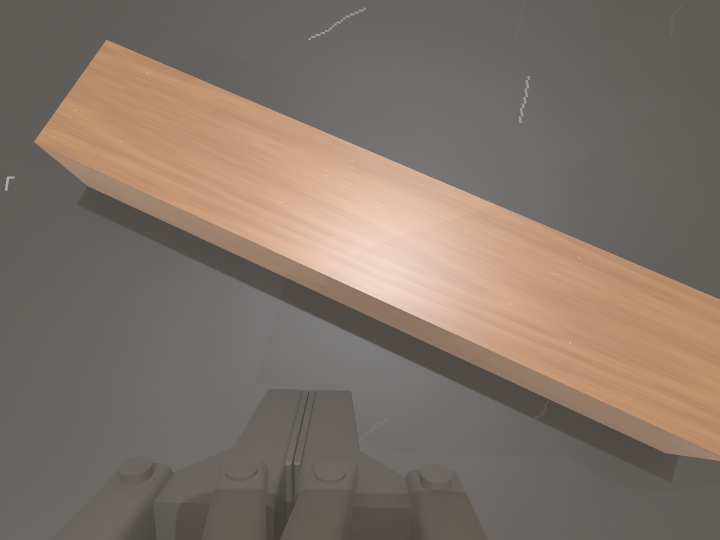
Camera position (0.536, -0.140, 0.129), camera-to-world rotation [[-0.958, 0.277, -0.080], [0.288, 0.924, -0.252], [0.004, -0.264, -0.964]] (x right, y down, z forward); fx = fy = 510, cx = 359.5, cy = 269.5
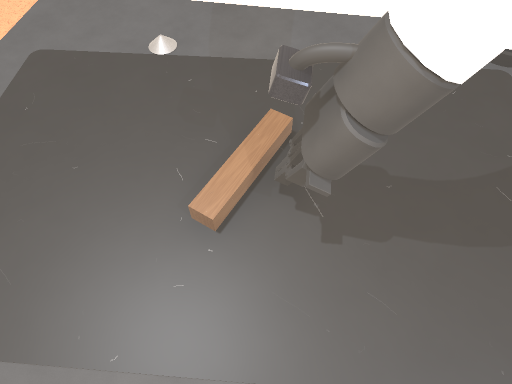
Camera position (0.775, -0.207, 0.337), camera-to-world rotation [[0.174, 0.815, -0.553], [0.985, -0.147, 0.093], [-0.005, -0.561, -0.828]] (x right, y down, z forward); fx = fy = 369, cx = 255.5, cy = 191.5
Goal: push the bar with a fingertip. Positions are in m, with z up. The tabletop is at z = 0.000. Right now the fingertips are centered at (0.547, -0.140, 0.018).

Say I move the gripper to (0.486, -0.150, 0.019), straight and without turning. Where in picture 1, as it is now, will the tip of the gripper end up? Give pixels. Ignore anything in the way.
(564, 298)

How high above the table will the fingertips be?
0.019 m

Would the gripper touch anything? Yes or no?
Yes
